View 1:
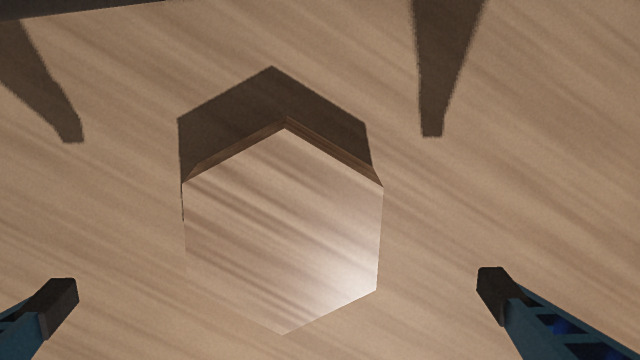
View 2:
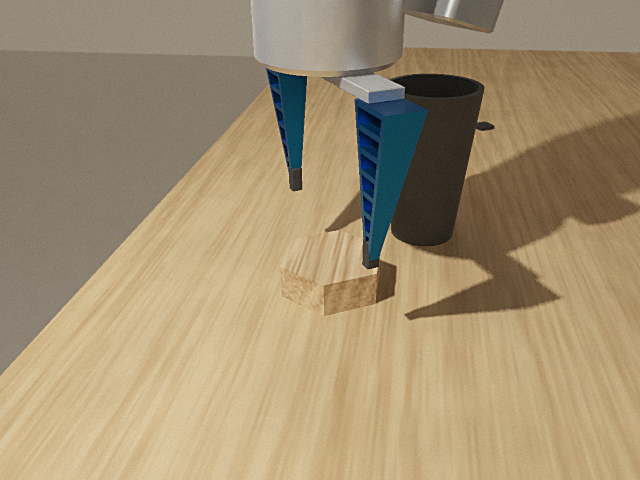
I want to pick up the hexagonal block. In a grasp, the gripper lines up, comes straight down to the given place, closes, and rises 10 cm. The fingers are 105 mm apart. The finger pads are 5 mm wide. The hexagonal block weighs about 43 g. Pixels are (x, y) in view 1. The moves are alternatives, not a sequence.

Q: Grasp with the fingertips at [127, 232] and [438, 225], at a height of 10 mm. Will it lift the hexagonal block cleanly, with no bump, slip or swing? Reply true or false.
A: true

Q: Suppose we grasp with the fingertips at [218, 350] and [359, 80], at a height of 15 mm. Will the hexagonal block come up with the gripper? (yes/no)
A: yes
